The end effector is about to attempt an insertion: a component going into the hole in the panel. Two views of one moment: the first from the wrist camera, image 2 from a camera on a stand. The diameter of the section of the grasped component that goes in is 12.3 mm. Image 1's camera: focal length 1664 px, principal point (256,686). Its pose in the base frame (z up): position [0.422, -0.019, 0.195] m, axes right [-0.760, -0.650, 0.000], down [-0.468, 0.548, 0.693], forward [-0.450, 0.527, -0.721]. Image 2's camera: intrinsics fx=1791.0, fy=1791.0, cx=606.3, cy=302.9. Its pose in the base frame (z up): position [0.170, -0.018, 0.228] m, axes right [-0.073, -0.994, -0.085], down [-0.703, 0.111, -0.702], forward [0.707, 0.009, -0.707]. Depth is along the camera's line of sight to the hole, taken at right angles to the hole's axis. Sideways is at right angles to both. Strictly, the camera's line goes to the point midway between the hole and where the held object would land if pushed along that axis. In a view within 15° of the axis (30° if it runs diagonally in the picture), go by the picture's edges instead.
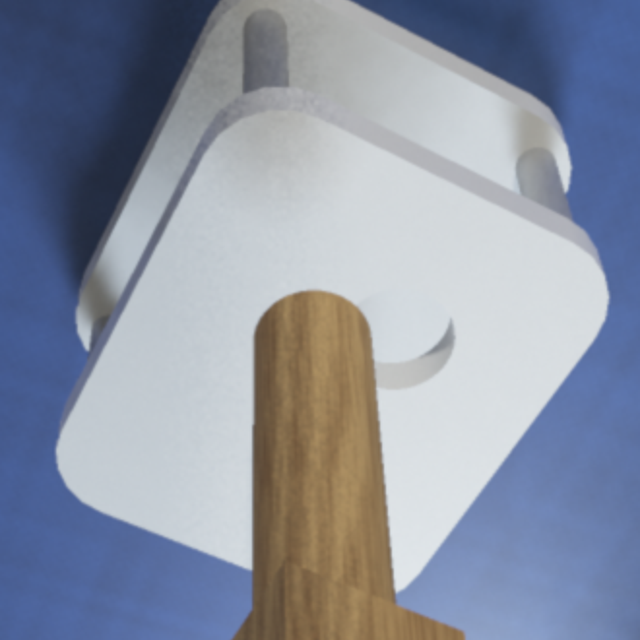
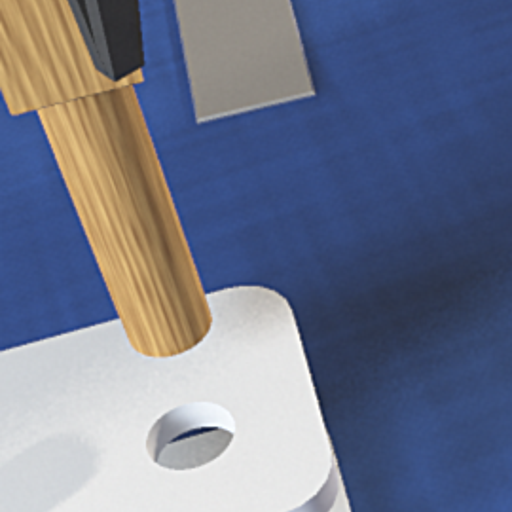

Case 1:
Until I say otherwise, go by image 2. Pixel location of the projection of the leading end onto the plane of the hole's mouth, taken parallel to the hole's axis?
(189,377)
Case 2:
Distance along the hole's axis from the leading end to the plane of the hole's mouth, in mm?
11.0 mm
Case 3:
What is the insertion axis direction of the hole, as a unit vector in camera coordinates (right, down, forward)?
[0.09, 0.70, 0.71]
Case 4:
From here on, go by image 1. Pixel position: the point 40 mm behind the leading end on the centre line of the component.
(323,596)
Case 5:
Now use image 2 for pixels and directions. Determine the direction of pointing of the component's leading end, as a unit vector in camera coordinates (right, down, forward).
[0.09, 0.70, 0.71]
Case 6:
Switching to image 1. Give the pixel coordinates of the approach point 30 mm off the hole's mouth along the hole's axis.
(415,507)
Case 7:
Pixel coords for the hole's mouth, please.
(396,340)
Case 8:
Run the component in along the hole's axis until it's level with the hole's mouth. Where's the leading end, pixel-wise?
(309,287)
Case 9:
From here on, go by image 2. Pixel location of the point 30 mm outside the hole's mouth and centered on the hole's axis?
(134,289)
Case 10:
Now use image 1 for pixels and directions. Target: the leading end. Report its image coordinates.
(312,342)
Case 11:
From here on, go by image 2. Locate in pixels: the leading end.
(170,326)
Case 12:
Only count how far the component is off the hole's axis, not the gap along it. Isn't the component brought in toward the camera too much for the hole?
No
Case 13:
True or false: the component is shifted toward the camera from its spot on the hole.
False
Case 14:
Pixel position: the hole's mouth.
(190,435)
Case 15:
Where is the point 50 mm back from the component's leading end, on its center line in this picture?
(67,50)
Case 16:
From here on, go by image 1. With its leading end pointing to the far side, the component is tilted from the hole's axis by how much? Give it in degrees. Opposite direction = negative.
0.0
